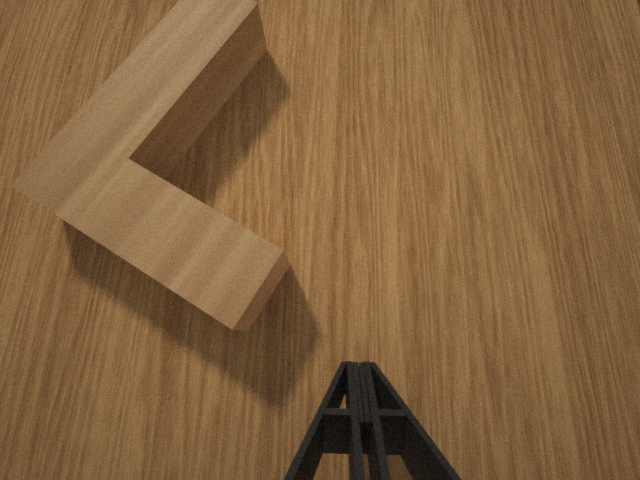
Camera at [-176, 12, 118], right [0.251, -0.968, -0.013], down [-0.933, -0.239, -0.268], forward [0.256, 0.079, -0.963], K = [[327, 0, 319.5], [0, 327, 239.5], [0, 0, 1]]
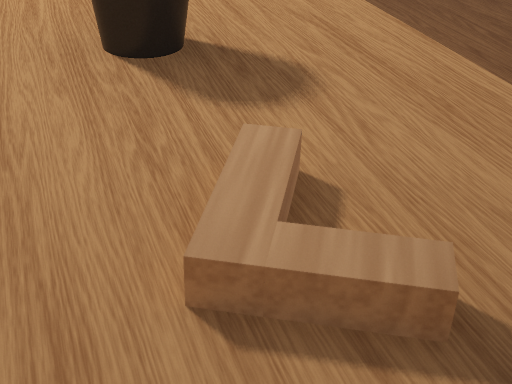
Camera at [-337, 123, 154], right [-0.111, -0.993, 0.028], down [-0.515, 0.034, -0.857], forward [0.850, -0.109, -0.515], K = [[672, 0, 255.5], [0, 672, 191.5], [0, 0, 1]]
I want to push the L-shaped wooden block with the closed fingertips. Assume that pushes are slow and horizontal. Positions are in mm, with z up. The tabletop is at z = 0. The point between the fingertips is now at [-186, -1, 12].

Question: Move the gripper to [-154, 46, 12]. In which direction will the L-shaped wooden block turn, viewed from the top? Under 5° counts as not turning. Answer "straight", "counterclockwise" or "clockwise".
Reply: straight

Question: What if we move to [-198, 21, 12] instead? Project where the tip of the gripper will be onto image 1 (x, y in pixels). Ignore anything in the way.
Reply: [275, 397]

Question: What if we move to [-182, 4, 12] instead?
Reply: [347, 357]
